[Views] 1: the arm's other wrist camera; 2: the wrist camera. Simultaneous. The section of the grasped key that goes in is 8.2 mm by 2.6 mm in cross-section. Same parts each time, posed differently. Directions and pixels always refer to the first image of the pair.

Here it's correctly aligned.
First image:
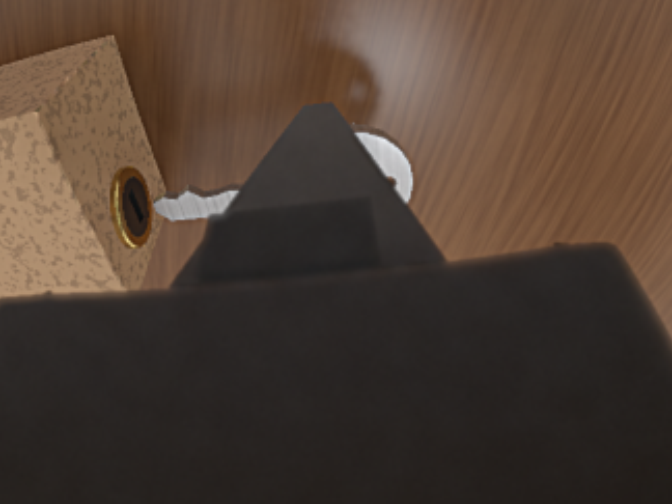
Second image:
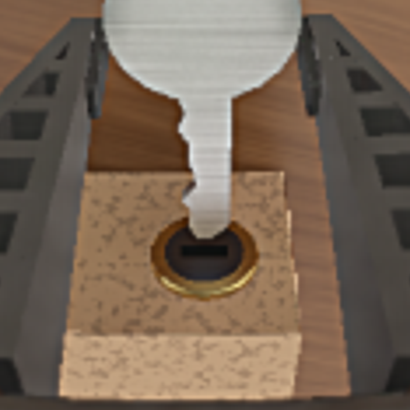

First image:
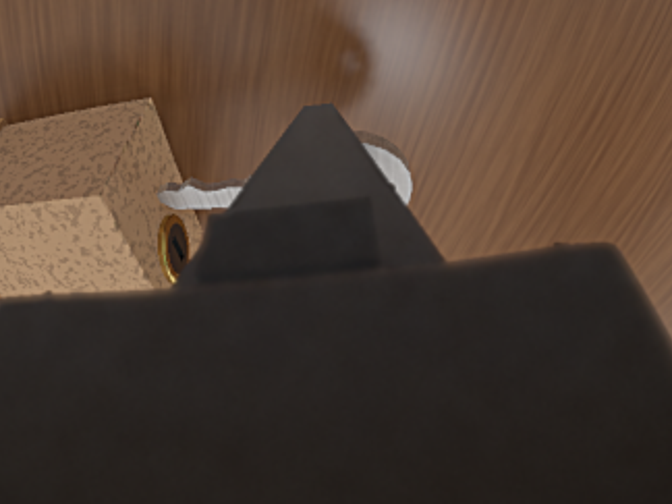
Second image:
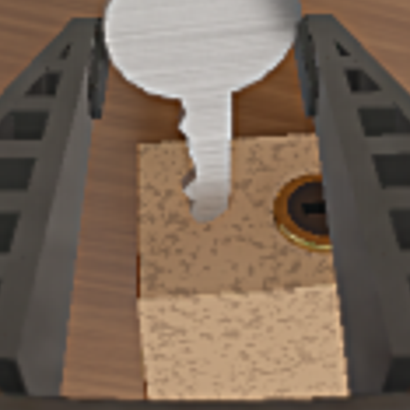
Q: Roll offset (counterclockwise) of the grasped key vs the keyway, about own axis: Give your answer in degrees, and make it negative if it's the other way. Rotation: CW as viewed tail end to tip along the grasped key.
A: 6
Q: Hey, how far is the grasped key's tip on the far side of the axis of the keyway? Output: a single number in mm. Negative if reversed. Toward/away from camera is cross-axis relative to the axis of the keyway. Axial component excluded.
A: -18
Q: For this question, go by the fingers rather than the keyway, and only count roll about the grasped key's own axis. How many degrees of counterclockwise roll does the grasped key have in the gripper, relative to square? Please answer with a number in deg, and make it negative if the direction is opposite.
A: 9
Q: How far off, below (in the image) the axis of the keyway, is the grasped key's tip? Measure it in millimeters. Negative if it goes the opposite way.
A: -14
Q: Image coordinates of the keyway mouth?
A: [178, 248]
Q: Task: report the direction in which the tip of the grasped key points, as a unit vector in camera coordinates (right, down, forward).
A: [-0.99, 0.05, 0.12]
